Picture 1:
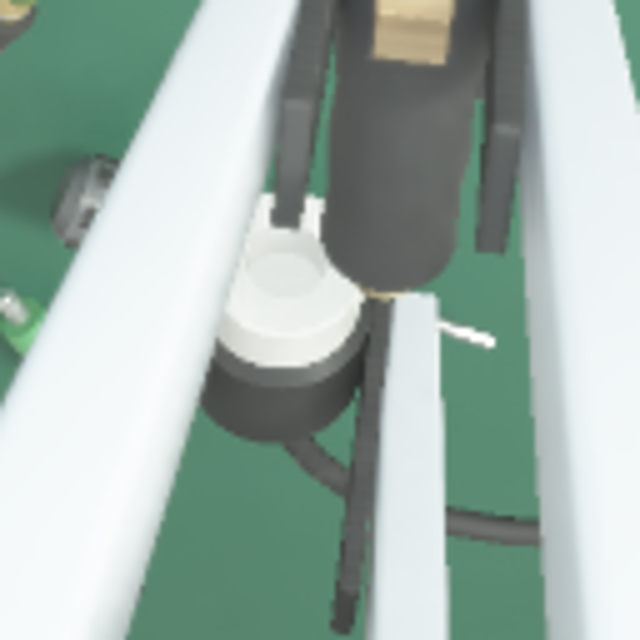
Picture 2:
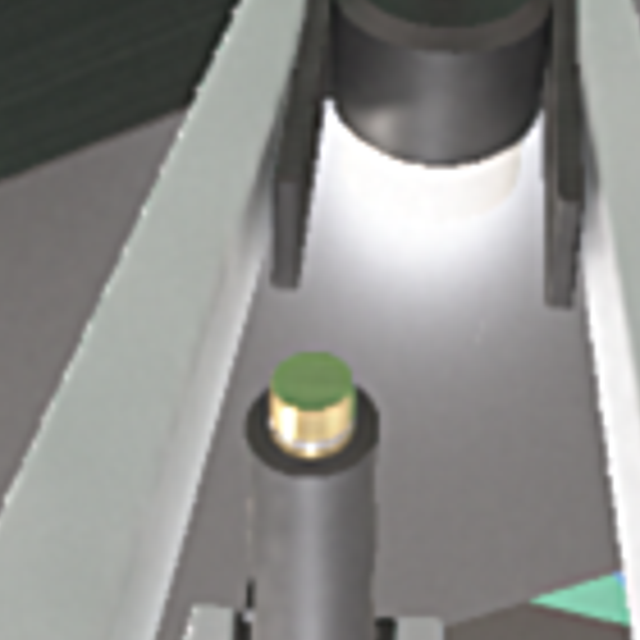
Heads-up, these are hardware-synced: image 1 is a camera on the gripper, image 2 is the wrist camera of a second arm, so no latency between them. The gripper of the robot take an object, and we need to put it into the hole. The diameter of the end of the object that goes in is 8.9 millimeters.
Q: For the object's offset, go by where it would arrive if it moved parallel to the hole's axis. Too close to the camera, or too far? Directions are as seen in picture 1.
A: Too close.

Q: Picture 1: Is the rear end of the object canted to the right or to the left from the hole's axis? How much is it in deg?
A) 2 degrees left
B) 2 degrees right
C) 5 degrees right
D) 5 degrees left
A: A

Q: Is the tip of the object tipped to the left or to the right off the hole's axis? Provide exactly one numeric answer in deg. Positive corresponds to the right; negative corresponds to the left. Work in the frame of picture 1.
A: +2
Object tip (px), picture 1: (385, 262)
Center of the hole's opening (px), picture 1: (286, 260)
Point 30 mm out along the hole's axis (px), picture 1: (303, 108)
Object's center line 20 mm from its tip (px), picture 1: (397, 152)
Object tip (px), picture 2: (312, 381)
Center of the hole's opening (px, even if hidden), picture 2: (430, 165)
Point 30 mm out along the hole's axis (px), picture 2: (416, 376)
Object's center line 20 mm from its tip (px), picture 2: (313, 515)
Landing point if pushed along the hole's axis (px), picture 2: (317, 229)
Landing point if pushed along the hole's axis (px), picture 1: (368, 361)

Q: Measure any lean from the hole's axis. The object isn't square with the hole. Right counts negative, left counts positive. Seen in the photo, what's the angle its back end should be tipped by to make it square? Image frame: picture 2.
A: 2°

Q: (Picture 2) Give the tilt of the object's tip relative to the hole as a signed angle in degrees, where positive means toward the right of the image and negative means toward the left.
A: -2°

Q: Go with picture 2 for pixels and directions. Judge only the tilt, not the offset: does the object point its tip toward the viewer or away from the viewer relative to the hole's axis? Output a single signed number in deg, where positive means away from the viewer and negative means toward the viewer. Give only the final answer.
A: 0
